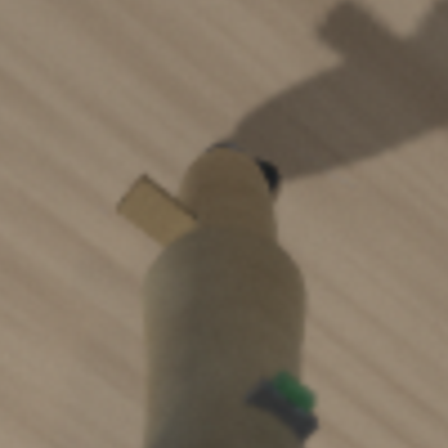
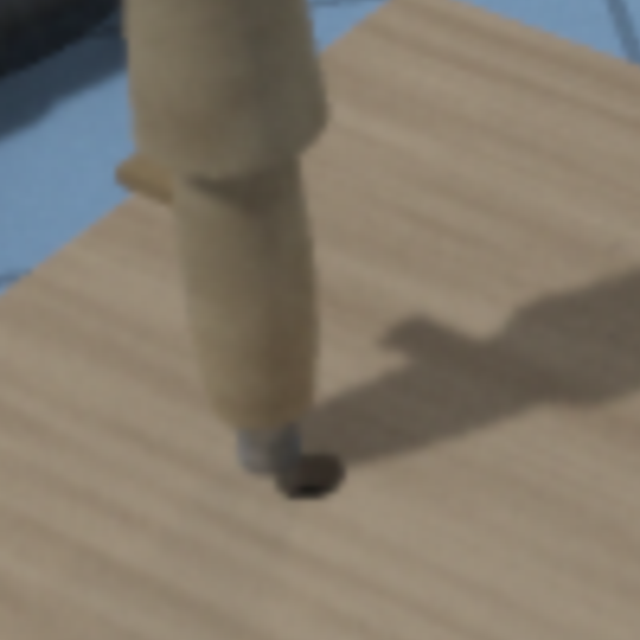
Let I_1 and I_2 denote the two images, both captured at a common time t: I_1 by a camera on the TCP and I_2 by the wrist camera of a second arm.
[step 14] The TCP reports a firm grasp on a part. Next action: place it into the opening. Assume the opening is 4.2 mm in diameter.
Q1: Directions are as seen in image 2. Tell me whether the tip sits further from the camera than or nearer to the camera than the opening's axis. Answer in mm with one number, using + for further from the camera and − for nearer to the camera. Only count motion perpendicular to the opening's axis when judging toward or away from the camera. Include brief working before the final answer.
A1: Image 2: tip at x=269, y=456, opening at x=309, y=474
Image 1: tip at x=223, y=164, opening at x=254, y=186
Let g be the gap along the axis, d the offset away from image 2's camera, and s the offset to the right in image 2
s ≈ -2.2 mm
In image 2 it looks 1.4 mm out along the axis: 0.76 g + 0.65 d = 1.4
In image 1 it looks -1.7 mm out along the axis: 0.37 g - 0.93 d - 0.03 s = -1.7
Solving: g = 0.2 mm, d = 2.0 mm
Answer: 2.0

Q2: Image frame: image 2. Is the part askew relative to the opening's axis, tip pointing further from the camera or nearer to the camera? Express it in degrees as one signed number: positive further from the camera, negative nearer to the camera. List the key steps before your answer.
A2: If it were straight, the part would be seen about 50° from end-on
It's seen about 50° from end-on
Its tail end leans 50 - 50 = 0°
Answer: 0
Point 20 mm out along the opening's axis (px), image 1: x=257, y=298
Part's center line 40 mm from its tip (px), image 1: x=223, y=417
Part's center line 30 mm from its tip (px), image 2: x=220, y=35
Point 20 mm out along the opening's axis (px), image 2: x=279, y=201
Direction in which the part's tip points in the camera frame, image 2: [0.03, 0.83, 0.55]
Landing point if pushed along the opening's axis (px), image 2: x=270, y=458
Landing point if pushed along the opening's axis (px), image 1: x=223, y=164
